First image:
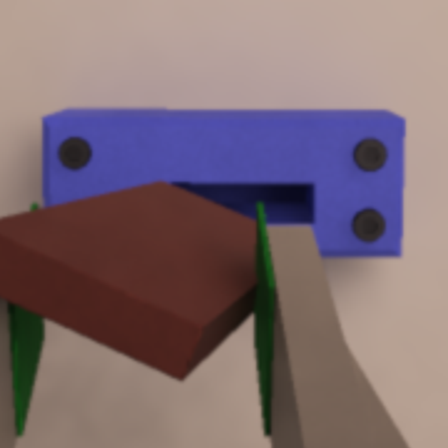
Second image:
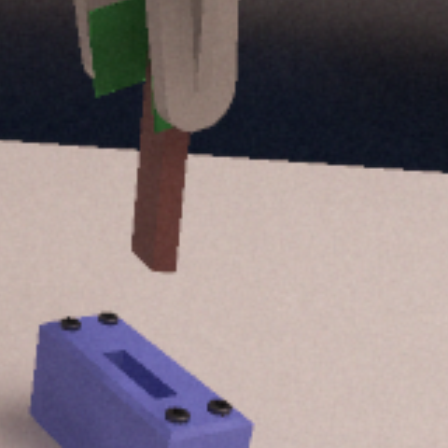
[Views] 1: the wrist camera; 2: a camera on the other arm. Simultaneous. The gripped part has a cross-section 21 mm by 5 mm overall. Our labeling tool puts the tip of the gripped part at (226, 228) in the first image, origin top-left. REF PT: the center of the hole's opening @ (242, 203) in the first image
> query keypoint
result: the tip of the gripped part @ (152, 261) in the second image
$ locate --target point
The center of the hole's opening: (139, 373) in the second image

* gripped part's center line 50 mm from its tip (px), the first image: (118, 281)
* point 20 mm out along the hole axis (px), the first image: (241, 221)
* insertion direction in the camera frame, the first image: [0.05, -0.13, 0.99]
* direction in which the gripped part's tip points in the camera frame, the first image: [0.23, -0.08, 0.97]
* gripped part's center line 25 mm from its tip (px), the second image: (162, 145)
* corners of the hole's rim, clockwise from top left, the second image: (101, 353), (124, 349), (179, 395), (155, 399)
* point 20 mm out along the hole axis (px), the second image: (152, 293)
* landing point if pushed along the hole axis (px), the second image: (135, 369)
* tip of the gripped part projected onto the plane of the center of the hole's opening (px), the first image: (229, 201)
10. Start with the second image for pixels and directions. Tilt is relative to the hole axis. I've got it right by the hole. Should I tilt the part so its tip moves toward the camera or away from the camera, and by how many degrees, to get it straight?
Tip away from the camera, 10°
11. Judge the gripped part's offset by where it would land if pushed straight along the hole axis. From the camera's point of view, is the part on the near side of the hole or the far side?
The far side.
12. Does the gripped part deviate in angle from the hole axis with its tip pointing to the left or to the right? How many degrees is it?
right, 4°
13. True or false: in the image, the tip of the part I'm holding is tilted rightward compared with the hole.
True
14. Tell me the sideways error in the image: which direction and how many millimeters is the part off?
Left, 1.0 mm
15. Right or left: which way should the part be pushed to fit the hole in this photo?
It should be pushed to the right.
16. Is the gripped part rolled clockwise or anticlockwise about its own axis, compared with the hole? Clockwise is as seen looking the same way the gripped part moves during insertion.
clockwise
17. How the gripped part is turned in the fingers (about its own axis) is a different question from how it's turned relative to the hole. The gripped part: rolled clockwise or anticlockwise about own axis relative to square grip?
clockwise
